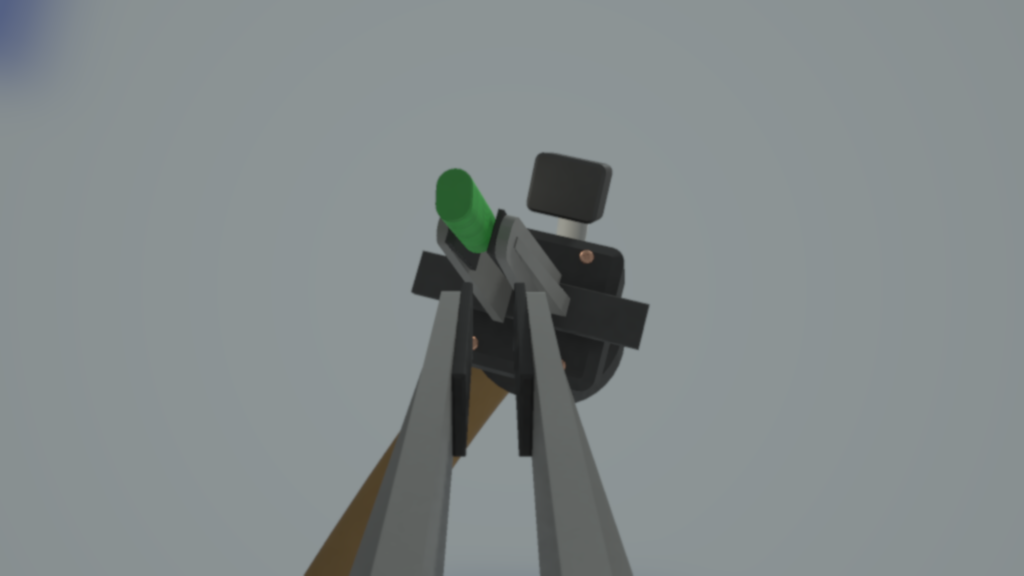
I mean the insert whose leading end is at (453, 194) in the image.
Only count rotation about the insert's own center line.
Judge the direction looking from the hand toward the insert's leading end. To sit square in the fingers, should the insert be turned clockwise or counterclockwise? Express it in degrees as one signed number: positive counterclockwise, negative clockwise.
+14
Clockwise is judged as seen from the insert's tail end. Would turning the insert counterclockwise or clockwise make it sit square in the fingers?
counterclockwise
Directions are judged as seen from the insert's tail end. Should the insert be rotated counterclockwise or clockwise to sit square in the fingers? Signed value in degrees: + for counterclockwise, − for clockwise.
+14
